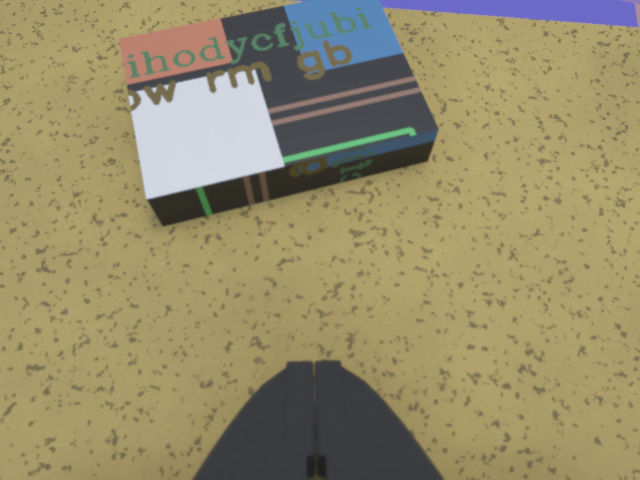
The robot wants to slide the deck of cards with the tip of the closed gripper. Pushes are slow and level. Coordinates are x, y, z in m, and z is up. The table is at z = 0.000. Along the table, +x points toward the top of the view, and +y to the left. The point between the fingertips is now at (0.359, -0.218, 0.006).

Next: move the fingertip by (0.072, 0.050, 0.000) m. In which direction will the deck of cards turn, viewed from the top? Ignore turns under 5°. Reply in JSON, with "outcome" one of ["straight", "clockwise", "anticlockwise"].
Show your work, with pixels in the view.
The push goes from (314, 371) to (147, 128).
In the view, it goes mostly up.
The center of mass is at (273, 100). Projected to the push's height, it's at (274, 104).
The push's line passes left of the center of mass.
Pushing up, left of the center of mass, turns it clockwise.
Answer: {"outcome": "clockwise"}

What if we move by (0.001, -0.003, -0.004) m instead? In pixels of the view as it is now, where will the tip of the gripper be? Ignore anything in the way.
(326, 370)

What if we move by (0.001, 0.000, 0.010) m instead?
(313, 356)
